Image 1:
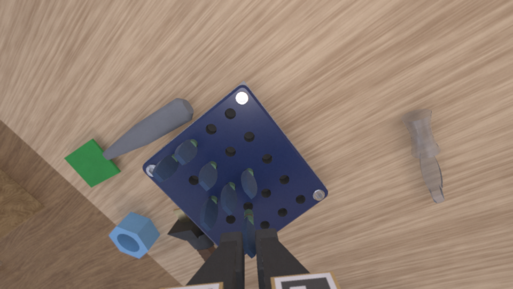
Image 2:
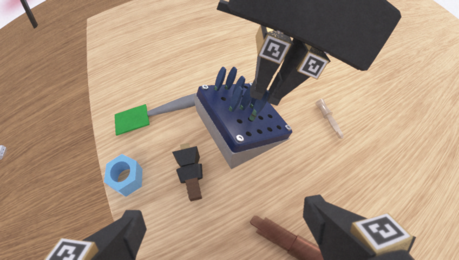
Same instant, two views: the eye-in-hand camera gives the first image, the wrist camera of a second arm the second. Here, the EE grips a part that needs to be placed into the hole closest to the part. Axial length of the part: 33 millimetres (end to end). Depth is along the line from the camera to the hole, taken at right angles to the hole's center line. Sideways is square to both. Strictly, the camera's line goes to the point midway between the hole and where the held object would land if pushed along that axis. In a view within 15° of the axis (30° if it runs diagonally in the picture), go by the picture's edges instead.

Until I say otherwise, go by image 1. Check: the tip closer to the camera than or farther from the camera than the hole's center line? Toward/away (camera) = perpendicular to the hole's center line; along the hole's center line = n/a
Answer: Farther
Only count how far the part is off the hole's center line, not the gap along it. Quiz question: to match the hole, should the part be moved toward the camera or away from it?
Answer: Toward it
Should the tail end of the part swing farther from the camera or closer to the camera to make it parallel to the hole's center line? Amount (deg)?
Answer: 0°
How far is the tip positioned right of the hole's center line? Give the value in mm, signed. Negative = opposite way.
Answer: 0.1
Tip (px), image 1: x=248, y=212
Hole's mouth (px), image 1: x=248, y=206
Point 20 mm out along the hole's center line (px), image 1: x=248, y=227
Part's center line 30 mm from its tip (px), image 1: x=249, y=249
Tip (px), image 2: x=251, y=118
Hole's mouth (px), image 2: x=250, y=119
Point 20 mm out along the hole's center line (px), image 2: x=259, y=103
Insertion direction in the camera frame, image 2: [-0.32, 0.68, 0.66]
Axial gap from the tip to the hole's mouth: 2.8 mm
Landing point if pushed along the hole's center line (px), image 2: x=250, y=121
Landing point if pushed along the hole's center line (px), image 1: x=248, y=210
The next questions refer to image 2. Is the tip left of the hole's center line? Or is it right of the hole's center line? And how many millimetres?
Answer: Right, 0.7 mm
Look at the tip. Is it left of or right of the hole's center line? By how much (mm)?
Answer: Right, 0.7 mm
